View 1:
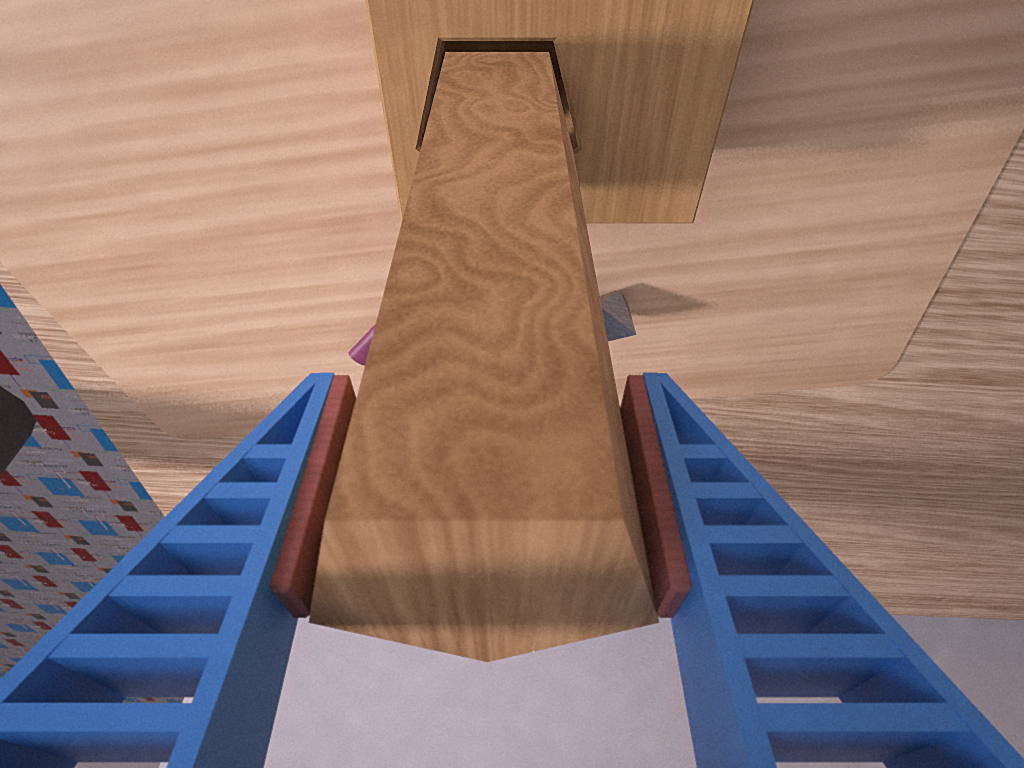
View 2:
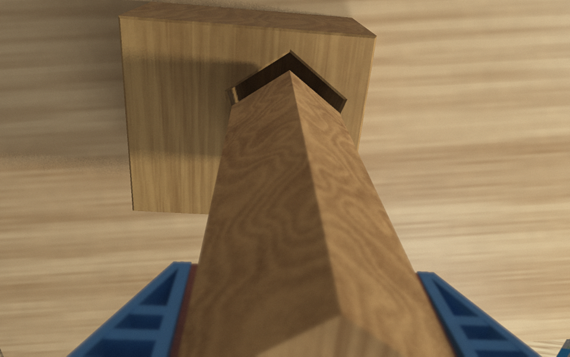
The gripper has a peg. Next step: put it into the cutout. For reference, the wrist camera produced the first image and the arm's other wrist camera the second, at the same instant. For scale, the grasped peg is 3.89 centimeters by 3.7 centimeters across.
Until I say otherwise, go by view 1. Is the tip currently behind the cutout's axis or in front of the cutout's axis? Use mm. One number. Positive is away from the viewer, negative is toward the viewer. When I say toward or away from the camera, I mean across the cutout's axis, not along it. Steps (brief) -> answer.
View 1: tip at [498, 124], cutout at [498, 121]
View 2: tip at [284, 125], cutout at [284, 114]
Let g be the gap along the axis, d the offset away from view 1's camera, and s the offset to the right in view 1
s ≈ 0.0 mm
In view 1 it looks 0.8 mm out along the axis: 0.37 g + 0.93 d = 0.8
In view 2 it looks 4.1 mm out along the axis: 0.31 g - 0.92 d - 0.23 s = 4.1
Solving: g = 7.2 mm, d = -2.0 mm
=> -2.0
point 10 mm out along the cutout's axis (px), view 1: [498, 137]
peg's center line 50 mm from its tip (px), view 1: [494, 231]
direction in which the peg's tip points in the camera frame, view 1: [0.00, -0.72, 0.69]
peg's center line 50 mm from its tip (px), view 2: [292, 188]
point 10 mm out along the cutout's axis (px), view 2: [285, 123]
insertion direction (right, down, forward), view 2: [-0.04, -0.44, 0.90]
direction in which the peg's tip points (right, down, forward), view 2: [-0.04, -0.44, 0.90]
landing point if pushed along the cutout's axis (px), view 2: [284, 119]
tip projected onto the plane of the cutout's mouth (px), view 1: [498, 113]
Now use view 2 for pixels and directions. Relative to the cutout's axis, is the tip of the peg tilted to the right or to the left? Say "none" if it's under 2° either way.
none
